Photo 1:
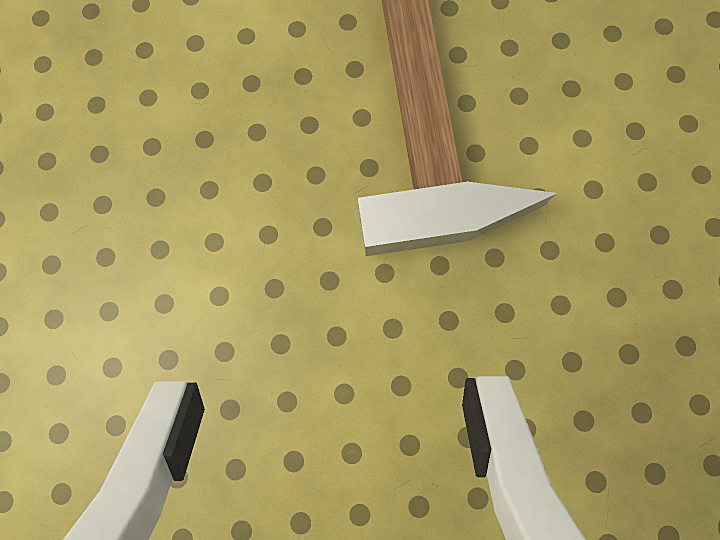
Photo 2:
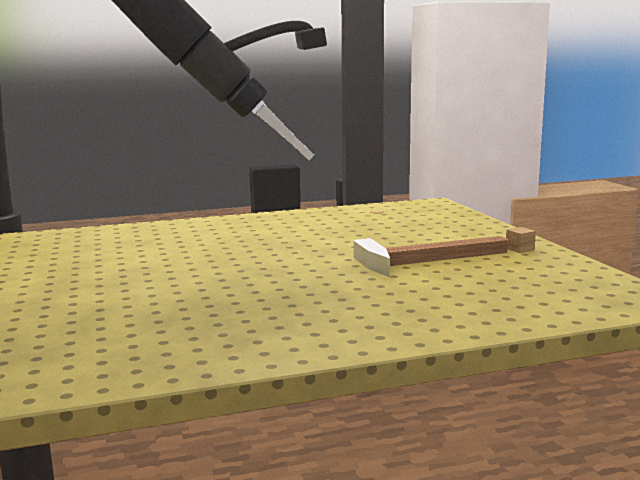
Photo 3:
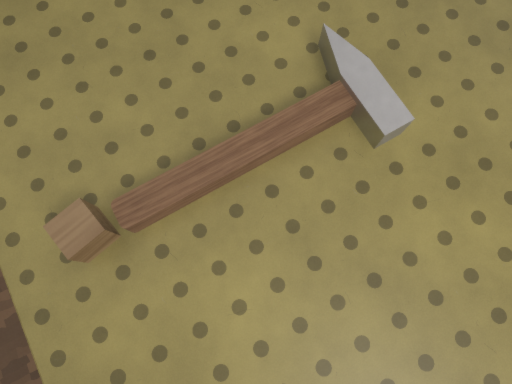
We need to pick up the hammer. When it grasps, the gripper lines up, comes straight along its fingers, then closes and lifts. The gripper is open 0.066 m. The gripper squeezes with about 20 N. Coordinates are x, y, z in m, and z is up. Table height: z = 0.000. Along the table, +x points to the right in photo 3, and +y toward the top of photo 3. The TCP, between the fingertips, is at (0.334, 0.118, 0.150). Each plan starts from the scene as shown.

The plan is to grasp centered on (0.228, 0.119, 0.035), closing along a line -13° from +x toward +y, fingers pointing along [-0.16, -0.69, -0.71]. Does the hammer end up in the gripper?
No.

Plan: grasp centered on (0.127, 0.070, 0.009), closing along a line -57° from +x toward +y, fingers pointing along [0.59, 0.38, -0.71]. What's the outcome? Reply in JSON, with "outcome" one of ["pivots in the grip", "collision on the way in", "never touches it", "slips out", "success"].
{"outcome": "pivots in the grip"}

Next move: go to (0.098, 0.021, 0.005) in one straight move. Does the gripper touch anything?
Yes
